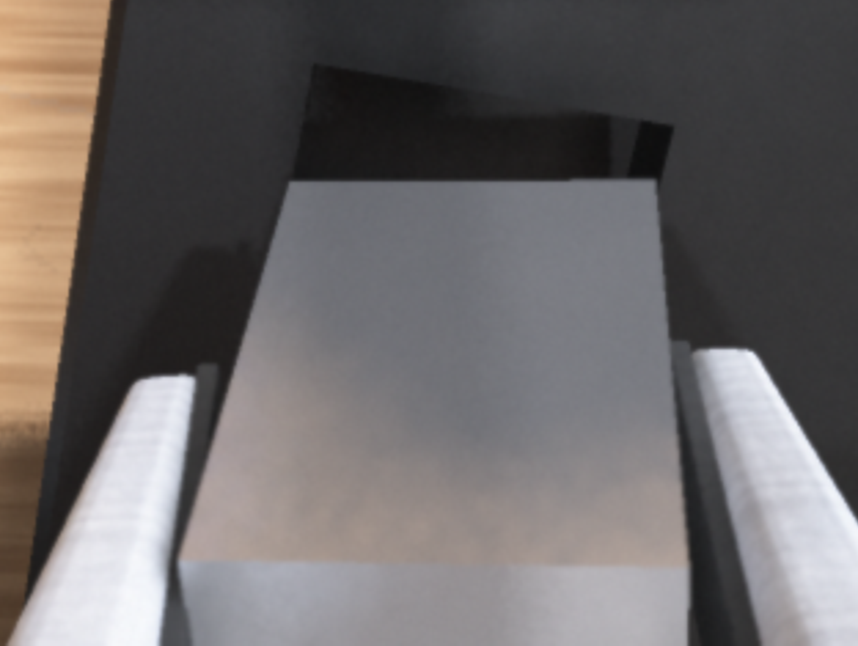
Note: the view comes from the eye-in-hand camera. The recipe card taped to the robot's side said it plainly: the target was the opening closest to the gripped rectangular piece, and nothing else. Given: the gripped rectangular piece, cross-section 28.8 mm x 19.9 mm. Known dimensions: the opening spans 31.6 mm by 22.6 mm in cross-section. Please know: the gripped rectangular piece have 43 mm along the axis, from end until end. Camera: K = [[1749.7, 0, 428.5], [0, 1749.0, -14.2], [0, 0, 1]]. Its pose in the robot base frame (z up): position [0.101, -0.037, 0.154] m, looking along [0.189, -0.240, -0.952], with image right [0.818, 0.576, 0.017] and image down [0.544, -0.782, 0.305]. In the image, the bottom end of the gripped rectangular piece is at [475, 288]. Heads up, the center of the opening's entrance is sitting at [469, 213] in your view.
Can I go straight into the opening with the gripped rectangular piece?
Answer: Not yet. Swing the gripped rectangular piece's rear end 6° right and 5° closer to the camera, pivoting on its leading end. Turn it 13° clockwise, as seen from its rear end. Move the gripped rectangular piece 1.0 mm closer to the camera. Then slide it straight in.
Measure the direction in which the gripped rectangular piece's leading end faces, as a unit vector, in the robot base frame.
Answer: [0.02, 0.14, -0.99]
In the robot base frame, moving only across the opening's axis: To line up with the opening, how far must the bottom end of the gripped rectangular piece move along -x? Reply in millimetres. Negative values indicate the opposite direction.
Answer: 0.6
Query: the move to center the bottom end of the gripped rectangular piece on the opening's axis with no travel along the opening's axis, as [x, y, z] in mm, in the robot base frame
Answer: [-0.6, 0.8, 0.0]
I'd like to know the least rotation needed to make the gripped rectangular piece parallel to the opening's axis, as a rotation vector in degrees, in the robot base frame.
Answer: [-8, 1, 0]
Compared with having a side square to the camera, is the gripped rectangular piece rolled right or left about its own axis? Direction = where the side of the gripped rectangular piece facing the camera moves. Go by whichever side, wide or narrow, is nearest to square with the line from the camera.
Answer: Left
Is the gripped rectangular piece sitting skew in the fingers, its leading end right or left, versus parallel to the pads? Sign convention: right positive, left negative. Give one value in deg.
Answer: 6
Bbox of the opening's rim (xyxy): [270, 63, 674, 355]
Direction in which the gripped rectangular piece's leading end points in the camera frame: [0.07, -0.40, 0.91]
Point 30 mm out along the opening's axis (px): [486, 394]
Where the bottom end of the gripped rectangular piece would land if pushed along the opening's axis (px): [469, 223]
